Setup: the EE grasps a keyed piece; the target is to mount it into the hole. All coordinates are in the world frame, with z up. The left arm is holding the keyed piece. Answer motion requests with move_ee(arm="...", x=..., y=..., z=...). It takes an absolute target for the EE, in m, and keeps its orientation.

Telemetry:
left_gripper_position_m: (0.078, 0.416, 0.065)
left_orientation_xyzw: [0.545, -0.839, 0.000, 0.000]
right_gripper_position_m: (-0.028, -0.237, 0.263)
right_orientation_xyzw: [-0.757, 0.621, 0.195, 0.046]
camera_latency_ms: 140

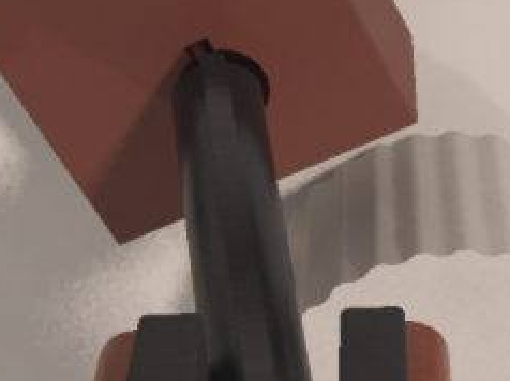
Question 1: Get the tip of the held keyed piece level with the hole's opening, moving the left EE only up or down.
move_ee(arm="left", x=0.078, y=0.416, z=0.063)
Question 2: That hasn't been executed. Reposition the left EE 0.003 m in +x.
move_ee(arm="left", x=0.081, y=0.416, z=0.065)
